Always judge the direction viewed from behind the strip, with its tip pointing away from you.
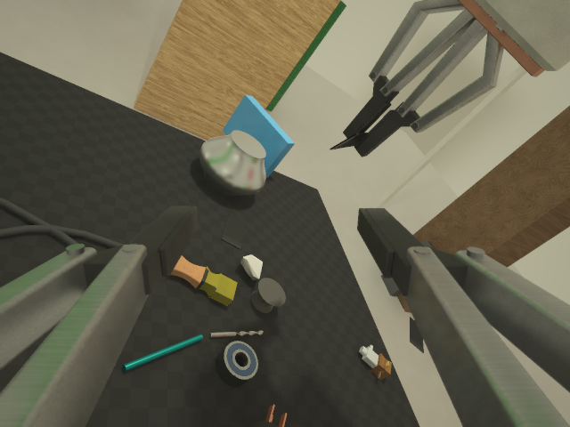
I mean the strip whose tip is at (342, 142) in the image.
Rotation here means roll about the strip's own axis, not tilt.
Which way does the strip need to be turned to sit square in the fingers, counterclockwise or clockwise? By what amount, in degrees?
15 deg clockwise
